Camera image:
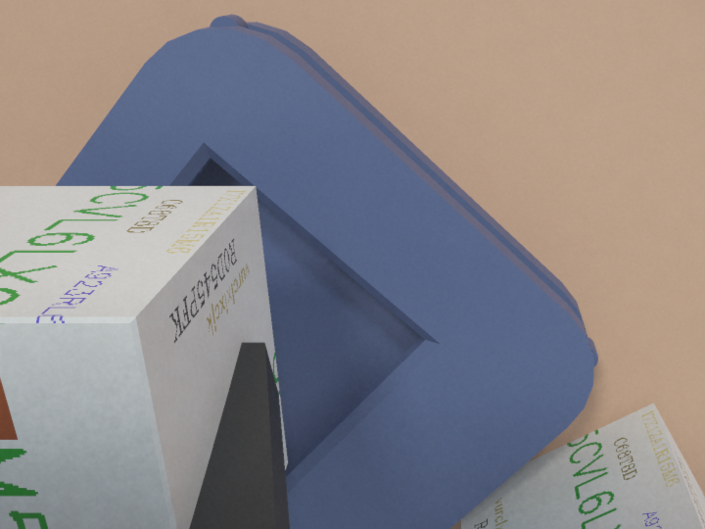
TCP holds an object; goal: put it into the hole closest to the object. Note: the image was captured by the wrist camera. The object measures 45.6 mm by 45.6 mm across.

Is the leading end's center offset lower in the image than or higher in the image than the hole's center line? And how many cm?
1.16 cm higher
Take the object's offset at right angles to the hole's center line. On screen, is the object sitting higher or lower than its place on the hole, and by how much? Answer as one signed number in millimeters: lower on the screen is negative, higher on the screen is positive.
+11.6 mm
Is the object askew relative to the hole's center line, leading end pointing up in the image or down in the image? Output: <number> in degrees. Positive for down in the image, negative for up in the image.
-1
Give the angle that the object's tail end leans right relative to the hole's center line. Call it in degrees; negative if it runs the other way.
1
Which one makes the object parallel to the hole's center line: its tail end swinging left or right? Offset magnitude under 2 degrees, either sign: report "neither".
neither
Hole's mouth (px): [237, 348]
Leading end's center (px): [122, 334]
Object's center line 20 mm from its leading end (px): [63, 399]
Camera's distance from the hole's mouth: 15.2 cm
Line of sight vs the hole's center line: 30 degrees
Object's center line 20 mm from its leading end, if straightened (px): [61, 397]
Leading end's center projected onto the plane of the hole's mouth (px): [168, 287]
